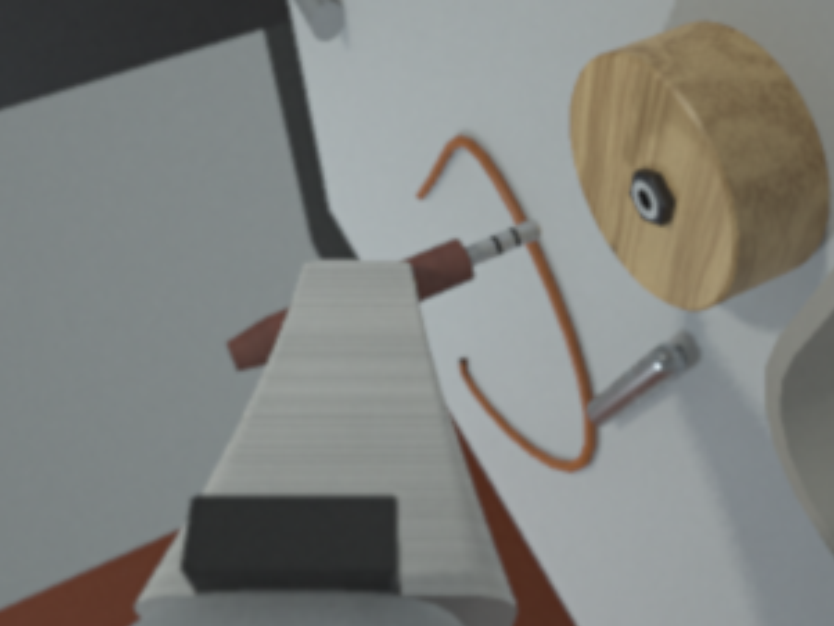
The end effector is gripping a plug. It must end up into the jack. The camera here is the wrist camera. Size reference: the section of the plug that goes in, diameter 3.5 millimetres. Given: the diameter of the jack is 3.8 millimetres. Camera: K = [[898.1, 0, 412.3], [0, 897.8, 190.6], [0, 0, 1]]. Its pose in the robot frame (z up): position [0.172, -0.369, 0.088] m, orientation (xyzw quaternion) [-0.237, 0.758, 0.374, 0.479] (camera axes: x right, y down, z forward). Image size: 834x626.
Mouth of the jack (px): [645, 200]
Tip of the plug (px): [538, 227]
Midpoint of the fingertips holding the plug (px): [359, 283]
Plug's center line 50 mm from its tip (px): [257, 346]
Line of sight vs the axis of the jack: 61.6°
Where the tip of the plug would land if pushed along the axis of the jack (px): [598, 203]
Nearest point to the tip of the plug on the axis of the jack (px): [578, 227]
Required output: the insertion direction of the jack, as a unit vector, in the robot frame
[0.00, 0.00, -1.00]
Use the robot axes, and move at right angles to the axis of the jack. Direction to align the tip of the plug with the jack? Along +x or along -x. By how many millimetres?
-x, 9.5 mm
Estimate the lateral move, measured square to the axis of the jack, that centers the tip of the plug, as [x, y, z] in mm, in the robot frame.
[-9.5, -12.4, 0.0]
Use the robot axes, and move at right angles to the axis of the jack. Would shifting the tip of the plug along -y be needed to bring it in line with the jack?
Yes
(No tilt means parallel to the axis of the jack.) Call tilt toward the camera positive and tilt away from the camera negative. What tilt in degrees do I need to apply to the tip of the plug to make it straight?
-1.5°
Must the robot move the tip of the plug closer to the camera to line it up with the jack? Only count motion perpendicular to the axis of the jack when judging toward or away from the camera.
Yes
